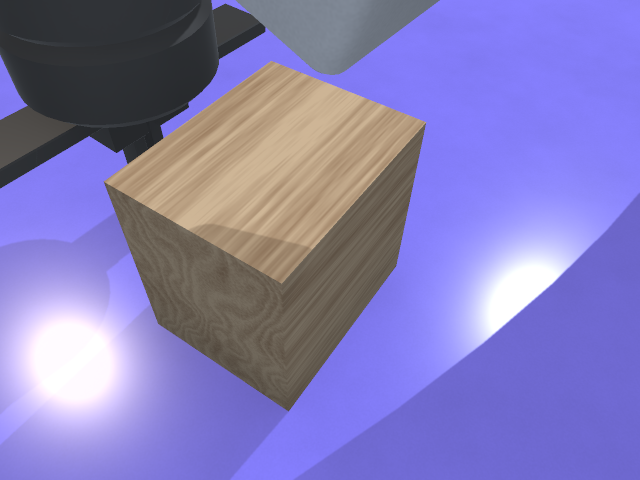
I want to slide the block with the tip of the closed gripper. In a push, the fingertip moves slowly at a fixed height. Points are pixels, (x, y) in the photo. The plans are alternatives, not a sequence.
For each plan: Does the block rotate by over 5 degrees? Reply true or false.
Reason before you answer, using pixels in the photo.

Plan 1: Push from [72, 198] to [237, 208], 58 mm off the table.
Center of mass: [279, 232]
Looking along the push, its line passes 9 mm right of the center of mass.
Pushing on the right turns it counterclockwise.
Answer: true

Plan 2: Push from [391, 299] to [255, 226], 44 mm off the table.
Center of mass: [279, 232]
Looking along the push, its line passes 7 mm left of the center of mass.
Pushing on the left turns it clockwise.
Answer: true

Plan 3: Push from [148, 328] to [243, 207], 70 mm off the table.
Center of mass: [279, 232]
Looking along the push, its line passes 1 mm right of the center of mass.
That leaves almost no lever to turn it.
Answer: false

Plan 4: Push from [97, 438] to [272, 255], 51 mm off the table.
Center of mass: [279, 232]
Looking along the push, its line passes 11 mm right of the center of mass.
Pushing on the right turns it counterclockwise.
Answer: true
